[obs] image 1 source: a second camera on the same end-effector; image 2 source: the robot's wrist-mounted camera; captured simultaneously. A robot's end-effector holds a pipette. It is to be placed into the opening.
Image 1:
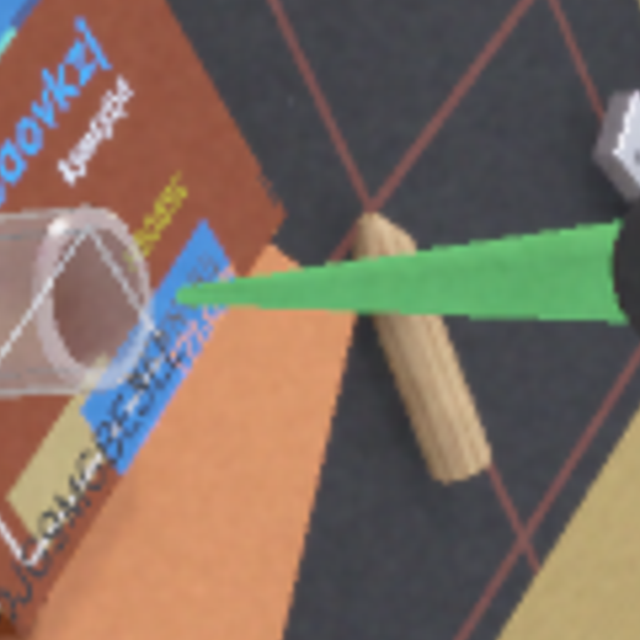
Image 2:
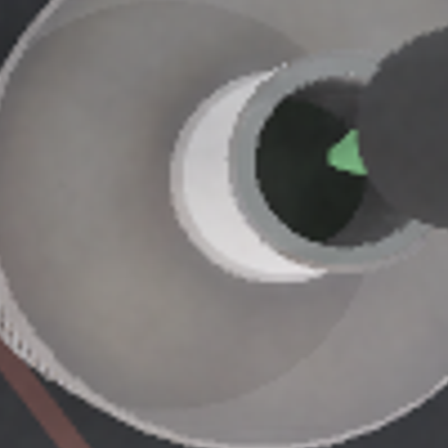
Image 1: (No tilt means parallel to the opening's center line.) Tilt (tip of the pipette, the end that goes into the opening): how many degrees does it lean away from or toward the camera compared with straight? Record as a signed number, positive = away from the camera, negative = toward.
3°

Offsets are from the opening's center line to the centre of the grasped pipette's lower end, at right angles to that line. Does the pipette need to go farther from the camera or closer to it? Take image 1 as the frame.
Closer to the camera, by 1 mm.
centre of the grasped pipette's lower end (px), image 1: (182, 295)
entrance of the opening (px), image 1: (98, 299)
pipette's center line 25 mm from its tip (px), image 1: (543, 276)
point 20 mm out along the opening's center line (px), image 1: (380, 281)
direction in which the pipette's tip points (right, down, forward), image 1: [-0.73, 0.02, 0.69]
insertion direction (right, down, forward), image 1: [-0.76, 0.03, 0.65]
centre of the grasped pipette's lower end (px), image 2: (339, 156)
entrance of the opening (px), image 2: (344, 161)
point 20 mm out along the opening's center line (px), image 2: (391, 150)
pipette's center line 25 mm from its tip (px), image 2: (430, 135)
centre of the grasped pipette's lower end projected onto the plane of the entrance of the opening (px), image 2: (328, 159)
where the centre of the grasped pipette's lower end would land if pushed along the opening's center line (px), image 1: (106, 300)

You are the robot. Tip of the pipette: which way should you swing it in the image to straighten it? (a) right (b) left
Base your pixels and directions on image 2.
a

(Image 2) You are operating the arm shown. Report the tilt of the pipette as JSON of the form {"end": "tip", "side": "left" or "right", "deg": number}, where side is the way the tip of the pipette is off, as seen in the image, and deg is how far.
{"end": "tip", "side": "left", "deg": 3}

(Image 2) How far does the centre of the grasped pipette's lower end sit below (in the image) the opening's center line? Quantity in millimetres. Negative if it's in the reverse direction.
0

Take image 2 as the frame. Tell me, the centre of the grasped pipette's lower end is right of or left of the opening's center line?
left

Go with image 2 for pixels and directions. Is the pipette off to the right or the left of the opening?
It's off to the left.
